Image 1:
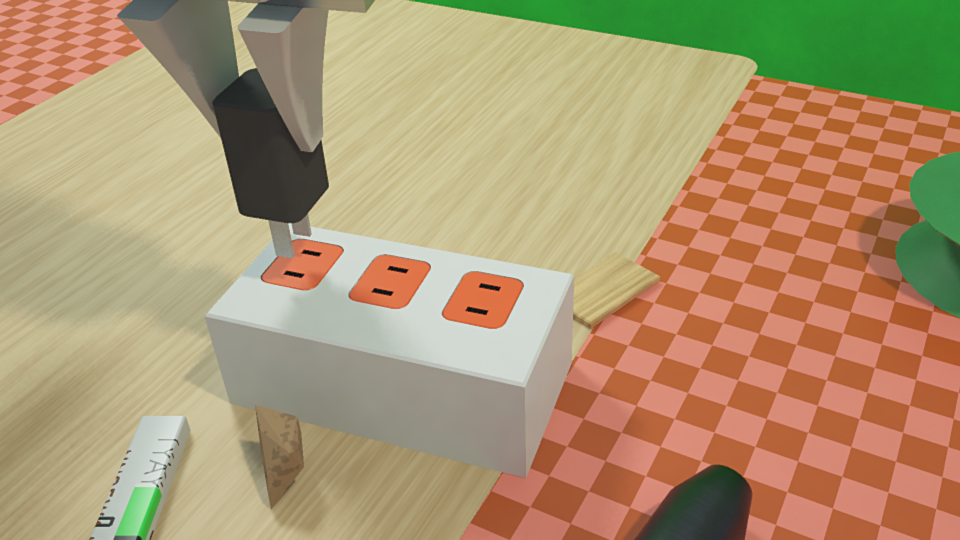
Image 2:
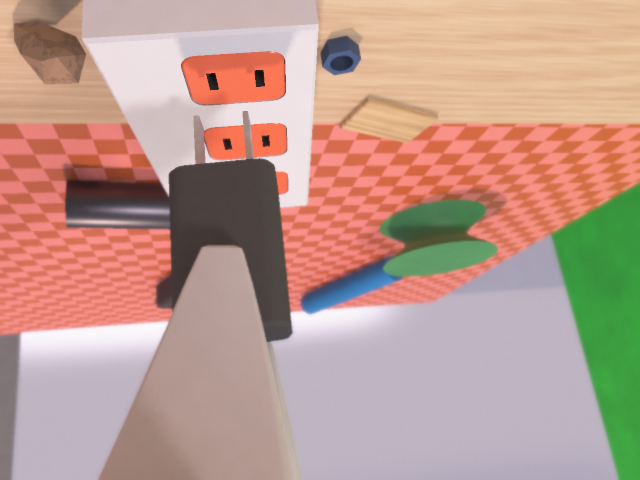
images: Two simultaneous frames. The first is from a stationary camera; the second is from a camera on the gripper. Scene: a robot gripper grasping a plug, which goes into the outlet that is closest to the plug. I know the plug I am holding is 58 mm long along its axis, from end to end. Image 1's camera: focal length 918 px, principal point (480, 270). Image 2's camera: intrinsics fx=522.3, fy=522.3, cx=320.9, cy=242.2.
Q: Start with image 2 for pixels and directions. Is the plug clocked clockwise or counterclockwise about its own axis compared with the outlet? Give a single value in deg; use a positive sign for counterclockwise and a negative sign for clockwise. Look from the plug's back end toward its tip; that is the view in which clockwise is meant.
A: 2
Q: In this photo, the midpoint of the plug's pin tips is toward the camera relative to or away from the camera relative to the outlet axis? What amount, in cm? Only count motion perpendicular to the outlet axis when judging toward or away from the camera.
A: 0.15 cm away
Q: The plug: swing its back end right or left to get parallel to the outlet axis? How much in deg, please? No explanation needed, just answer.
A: 0 degrees
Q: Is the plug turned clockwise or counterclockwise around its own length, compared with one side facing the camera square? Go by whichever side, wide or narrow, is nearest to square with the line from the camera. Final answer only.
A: Counterclockwise
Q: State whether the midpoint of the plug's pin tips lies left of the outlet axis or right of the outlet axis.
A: Left
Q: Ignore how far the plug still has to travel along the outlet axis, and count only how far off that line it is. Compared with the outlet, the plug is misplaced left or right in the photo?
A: Left
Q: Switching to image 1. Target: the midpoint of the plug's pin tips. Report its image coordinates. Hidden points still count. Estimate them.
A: (294, 245)
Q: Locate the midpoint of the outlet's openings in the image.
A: (302, 263)
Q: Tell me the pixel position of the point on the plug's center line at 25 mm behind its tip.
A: (281, 182)
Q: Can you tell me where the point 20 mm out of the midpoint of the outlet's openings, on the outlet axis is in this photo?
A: (293, 216)
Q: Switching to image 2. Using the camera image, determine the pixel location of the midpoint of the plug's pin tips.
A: (222, 119)
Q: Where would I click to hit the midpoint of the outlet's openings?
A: (236, 80)
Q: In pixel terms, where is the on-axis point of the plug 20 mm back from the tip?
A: (227, 187)
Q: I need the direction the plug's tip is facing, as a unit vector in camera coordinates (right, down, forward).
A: [-0.12, -0.94, 0.32]
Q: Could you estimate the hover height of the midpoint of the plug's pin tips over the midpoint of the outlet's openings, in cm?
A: 1.11
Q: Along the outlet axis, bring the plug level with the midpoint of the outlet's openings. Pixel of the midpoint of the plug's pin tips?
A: (220, 83)
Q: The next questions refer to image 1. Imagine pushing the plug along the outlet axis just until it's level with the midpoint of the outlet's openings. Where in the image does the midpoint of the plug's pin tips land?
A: (299, 271)
